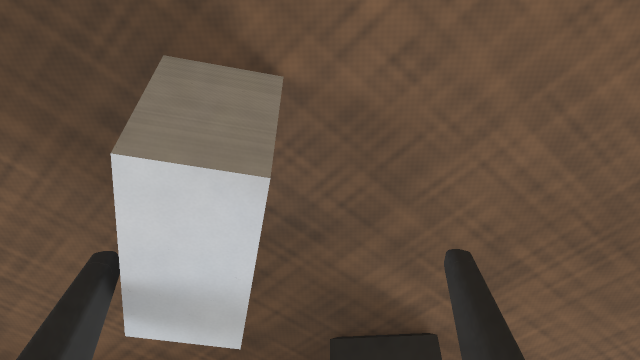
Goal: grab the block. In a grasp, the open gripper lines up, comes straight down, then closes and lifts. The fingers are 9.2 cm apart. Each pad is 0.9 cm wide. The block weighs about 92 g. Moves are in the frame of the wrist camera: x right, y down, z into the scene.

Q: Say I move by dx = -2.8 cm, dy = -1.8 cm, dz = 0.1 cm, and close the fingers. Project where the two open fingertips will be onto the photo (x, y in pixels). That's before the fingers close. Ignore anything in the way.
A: (22, 196) and (344, 194)

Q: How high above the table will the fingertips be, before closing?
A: 2.1 cm

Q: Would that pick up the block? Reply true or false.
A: true
